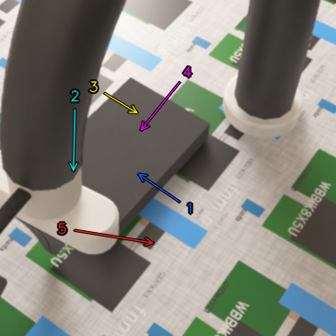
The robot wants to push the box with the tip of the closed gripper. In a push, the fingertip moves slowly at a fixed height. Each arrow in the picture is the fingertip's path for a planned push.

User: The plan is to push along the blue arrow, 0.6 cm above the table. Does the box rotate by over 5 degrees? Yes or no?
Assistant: No
